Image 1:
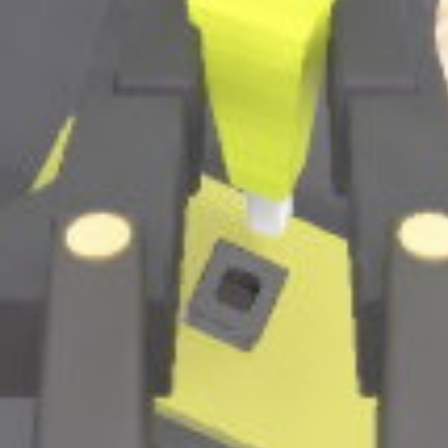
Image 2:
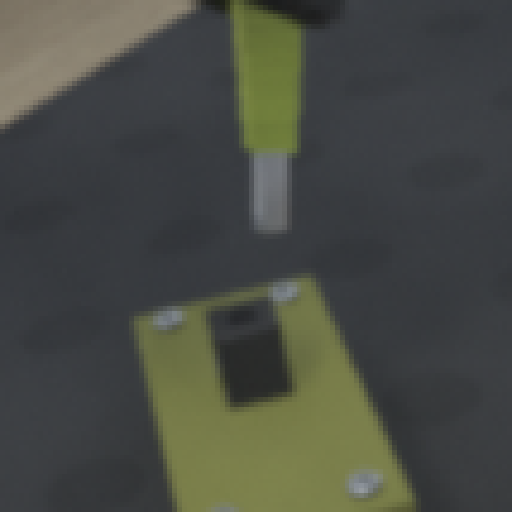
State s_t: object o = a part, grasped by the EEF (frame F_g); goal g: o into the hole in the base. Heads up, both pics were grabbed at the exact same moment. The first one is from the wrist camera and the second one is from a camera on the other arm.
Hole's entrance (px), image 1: (238, 289)
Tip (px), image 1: (268, 218)
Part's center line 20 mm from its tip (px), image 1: (268, 133)
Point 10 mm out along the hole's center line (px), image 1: (245, 275)
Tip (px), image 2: (271, 228)
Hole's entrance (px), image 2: (241, 315)
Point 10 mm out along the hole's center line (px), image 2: (228, 255)
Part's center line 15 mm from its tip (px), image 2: (269, 123)
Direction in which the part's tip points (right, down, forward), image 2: [0.00, 0.95, 0.32]
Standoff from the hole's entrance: 13 mm
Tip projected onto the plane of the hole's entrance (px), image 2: (286, 303)
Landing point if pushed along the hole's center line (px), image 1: (258, 239)
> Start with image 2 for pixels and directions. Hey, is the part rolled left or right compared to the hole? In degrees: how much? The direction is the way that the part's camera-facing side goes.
Can't tell exactly from this view: probably between 19° left and 10° right. A closer look or another angle would help.
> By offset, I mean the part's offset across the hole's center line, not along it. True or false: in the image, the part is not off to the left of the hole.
True
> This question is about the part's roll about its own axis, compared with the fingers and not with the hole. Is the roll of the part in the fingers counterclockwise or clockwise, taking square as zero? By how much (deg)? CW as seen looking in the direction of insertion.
Hard to tell from this view: probably between 36° clockwise and 7° clockwise. I'd look again from closer, or from another side.
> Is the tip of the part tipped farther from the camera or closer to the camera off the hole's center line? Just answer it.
Closer
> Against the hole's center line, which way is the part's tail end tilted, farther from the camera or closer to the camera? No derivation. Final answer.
Farther
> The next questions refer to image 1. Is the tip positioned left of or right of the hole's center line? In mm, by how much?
3 mm right
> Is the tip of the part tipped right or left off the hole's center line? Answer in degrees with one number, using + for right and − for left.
6
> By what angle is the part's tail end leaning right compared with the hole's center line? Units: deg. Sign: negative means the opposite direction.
-6
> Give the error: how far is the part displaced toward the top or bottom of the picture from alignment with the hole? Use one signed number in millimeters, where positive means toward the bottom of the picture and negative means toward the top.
-6 mm
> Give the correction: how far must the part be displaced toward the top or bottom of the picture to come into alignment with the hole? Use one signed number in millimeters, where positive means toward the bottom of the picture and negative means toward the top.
+6 mm
